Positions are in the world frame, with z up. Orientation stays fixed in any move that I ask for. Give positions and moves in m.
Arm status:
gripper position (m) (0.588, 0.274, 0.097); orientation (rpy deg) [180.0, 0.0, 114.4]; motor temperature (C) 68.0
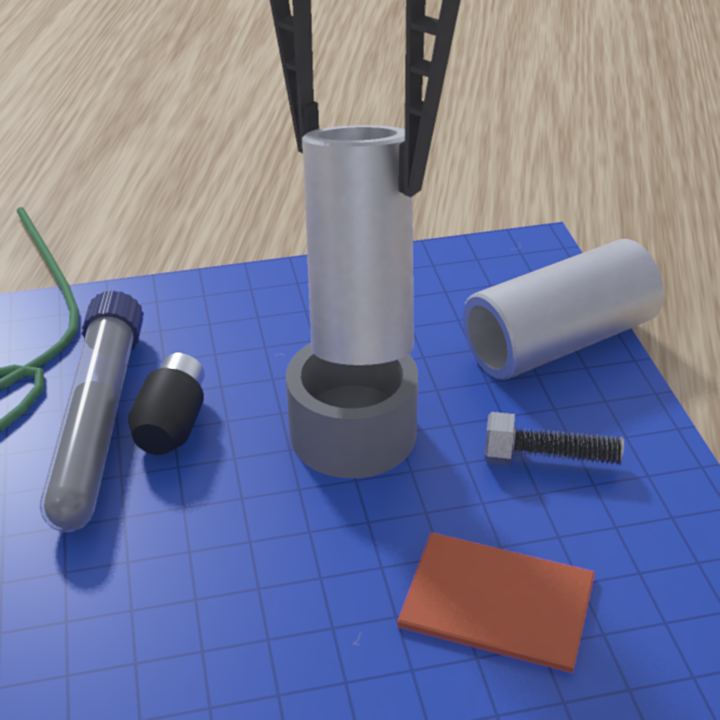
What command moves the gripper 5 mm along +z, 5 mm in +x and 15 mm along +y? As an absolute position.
(0.593, 0.289, 0.102)

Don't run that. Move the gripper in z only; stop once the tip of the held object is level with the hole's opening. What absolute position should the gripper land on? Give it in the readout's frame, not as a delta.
(0.588, 0.274, 0.082)

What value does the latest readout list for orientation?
[180.0, 0.0, 114.4]
